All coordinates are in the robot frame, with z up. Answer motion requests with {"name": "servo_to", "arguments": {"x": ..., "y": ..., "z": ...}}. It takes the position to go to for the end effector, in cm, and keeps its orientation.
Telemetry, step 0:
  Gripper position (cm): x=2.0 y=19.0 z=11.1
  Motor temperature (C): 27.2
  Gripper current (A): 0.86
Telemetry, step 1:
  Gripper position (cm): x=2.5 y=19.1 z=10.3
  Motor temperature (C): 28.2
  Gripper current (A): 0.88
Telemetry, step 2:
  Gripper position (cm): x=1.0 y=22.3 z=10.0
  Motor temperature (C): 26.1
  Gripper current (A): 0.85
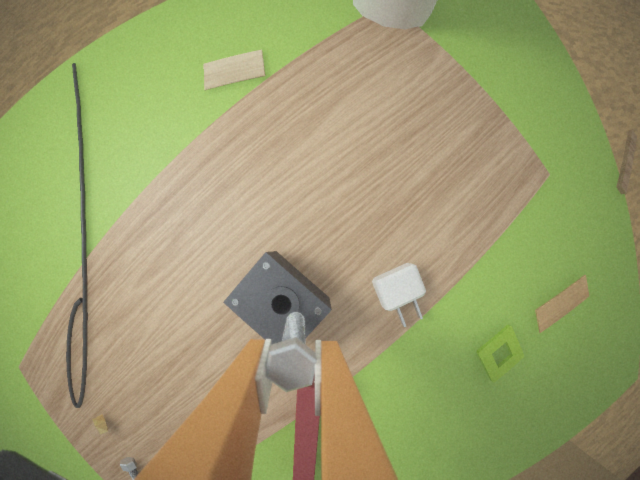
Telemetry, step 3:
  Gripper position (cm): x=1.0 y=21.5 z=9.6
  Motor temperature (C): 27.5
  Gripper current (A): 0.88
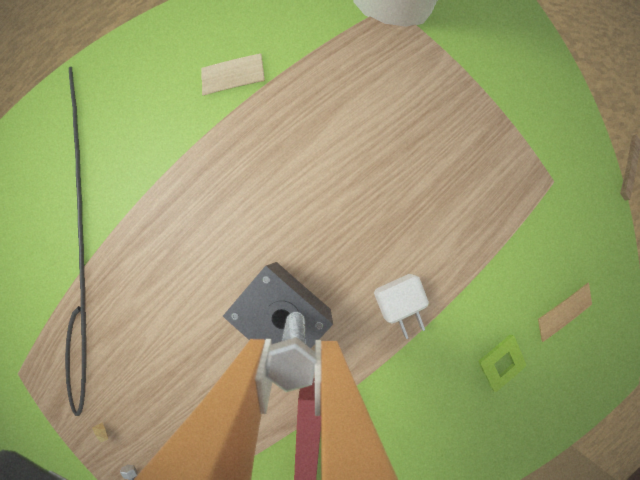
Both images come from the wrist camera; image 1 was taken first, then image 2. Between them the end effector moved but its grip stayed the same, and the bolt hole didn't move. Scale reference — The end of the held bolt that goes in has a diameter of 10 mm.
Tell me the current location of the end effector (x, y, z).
x=1.0 y=21.5 z=9.6
